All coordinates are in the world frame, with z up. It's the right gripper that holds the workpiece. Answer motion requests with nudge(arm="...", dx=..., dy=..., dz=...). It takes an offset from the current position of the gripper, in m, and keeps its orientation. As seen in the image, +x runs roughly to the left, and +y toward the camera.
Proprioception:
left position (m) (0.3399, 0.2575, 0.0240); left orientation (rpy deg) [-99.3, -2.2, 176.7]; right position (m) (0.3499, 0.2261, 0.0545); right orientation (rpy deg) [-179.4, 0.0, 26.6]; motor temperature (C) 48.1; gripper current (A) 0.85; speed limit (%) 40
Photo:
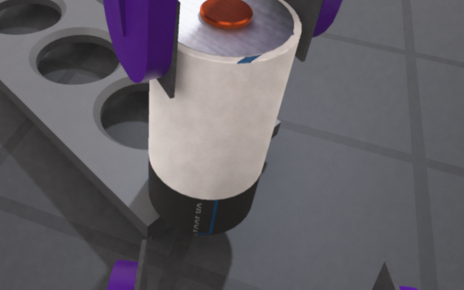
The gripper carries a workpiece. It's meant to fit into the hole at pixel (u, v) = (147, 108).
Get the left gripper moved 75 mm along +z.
nudge(arm="left", dx=0.0000, dy=0.0000, dz=0.0750)
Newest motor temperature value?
48.1 C
